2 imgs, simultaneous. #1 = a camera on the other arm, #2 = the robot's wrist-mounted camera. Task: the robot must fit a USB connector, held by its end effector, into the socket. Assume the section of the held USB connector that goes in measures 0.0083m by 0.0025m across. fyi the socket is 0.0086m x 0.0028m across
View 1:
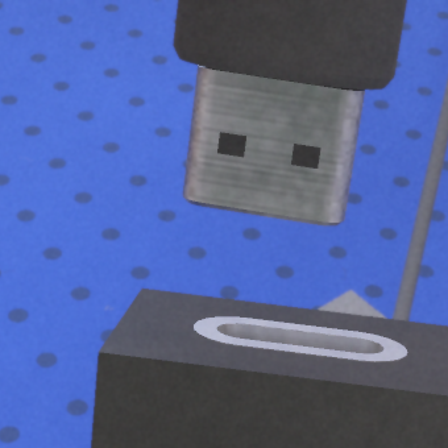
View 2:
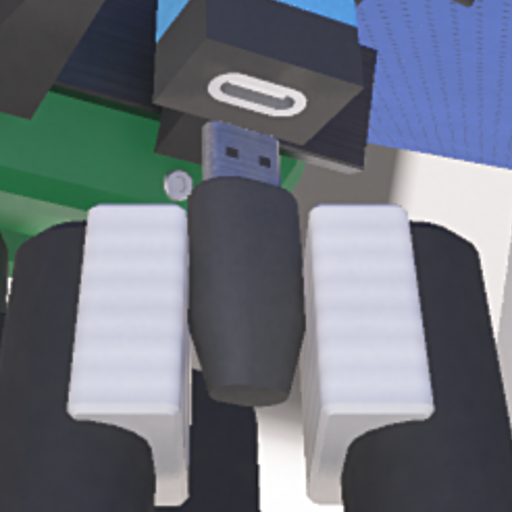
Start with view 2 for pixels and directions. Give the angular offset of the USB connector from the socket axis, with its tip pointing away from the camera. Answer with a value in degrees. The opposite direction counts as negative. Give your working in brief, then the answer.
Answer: If it were straight, the USB connector would be seen about 57° from end-on
It's seen about 59° from end-on
Its back end leans 59 - 57 = 2° away from the camera, so its tip points towards the camera
So: -2

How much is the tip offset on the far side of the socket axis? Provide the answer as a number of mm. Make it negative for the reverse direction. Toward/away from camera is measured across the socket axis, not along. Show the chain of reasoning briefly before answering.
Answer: View 2: tip at (240, 133), socket at (257, 95)
View 1: tip at (262, 212), socket at (300, 339)
Let g be the gap along the axis, d the offset away from view 2's camera, and s the offset to the right in view 2
s ≈ -1.8 mm
In view 2 it looks 3.7 mm out along the axis: 0.82 g + 0.57 d + 0.01 s = 3.7
In view 1 it looks 6.1 mm out along the axis: 0.96 g - 0.24 d + 0.14 s = 6.1
Solving: g = 6.1 mm, d = -2.2 mm
So: -2.2

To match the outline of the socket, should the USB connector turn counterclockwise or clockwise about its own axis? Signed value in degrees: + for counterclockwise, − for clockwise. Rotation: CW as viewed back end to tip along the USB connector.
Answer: 3

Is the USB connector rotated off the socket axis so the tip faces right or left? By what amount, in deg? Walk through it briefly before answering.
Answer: Tip at (240, 133)
20 mm back along its center line: (247, 334)
If it were straight, that would be at (244, 331)
The difference has a component of 2.6 px right
At about 11.64 px/mm, that's 2.6 / 11.64 = 0.2 mm
Its back end leans asin(0.2 / 20) = 1° that way, so its tip points left
So: Left, 1°

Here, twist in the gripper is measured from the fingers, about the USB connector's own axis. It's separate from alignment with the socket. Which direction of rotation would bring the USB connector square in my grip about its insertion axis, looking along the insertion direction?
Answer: Counterclockwise

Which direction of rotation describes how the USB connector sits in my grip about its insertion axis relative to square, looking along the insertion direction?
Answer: Clockwise
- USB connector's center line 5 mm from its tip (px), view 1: (276, 113)
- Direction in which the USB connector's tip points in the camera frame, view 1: [-0.14, 0.95, 0.29]
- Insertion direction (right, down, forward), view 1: [-0.11, 0.96, 0.26]
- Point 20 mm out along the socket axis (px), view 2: (263, 276)
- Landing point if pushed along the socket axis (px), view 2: (240, 83)
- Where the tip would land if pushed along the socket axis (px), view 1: (249, 326)

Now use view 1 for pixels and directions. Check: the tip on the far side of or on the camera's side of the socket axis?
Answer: Far side
